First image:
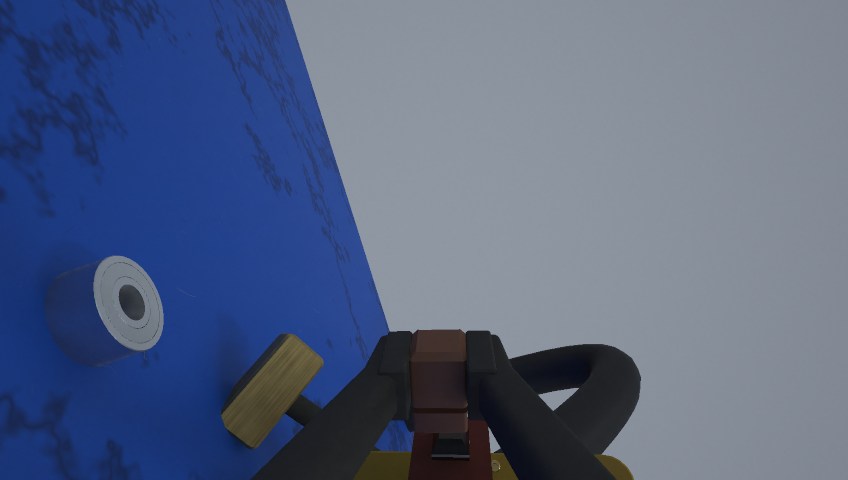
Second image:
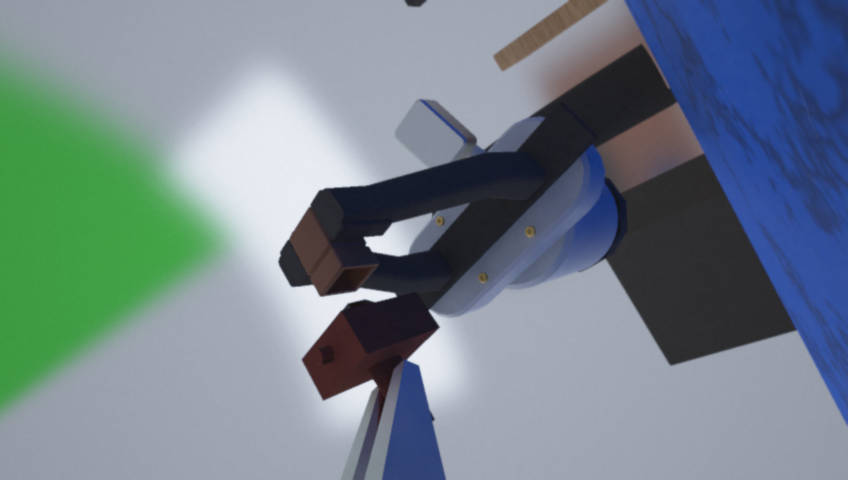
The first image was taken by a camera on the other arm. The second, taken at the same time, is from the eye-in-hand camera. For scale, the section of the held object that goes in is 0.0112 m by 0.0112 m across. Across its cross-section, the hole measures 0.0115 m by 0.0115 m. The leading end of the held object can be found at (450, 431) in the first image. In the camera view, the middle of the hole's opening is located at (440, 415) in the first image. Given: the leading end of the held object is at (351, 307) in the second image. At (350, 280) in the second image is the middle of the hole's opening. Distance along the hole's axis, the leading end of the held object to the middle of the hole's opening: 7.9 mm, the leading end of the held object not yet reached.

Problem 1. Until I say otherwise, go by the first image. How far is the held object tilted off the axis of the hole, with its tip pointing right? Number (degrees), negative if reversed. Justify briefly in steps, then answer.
Tip at (450, 431)
10 mm back along its center line: (451, 458)
If it were straight, that would be at (451, 457)
The difference has a component of 0.1 px left
At about 3.21 px/mm, that's 0.1 / 3.21 = 0.0 mm
Its back end leans asin(0.0 / 10) = 0° that way
So: 0
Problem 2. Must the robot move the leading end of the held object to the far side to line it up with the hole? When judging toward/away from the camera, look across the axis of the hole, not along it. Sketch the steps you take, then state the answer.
The first image: tip at (450, 431), hole at (440, 415)
The second image: tip at (351, 307), hole at (350, 280)
Let g be the gap along the axis, d the offset away from the first image's camera, and s the offset to the right in the first image
s ≈ 2.8 mm
In the first image it looks 4.6 mm out along the axis: 0.78 g - 0.63 d + 0.01 s = 4.6
In the second image it looks -3.8 mm across the axis (right is positive): -0.68 d - 0.74 s = -3.8
Solving: g = 7.9 mm, d = 2.5 mm
So: No
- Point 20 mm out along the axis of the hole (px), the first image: (442, 468)
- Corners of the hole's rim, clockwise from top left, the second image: (344, 270), (373, 267), (355, 289), (326, 293)
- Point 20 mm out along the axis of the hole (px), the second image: (381, 335)
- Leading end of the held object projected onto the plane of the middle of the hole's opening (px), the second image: (339, 286)
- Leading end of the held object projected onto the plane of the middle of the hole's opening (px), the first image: (449, 409)
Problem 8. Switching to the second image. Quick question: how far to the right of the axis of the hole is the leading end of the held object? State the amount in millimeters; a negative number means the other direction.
-3.8
